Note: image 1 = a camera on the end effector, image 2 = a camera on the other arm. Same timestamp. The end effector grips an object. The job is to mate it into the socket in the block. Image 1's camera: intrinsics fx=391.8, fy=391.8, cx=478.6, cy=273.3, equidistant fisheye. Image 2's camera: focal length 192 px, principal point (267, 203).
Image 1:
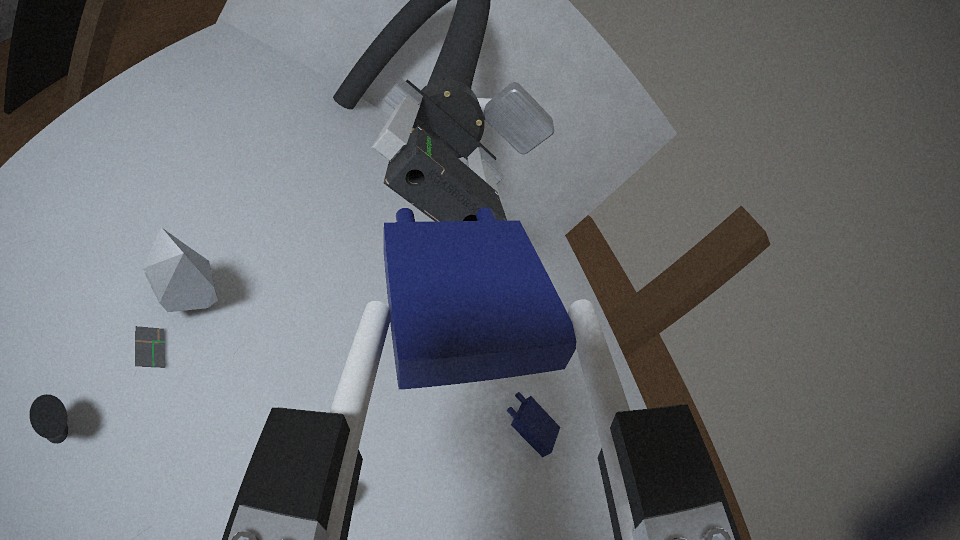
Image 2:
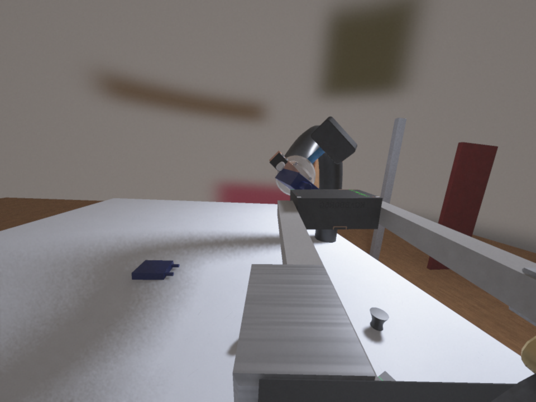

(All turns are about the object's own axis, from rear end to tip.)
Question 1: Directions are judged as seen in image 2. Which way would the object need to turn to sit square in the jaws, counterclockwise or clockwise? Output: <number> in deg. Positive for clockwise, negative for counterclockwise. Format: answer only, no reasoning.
10
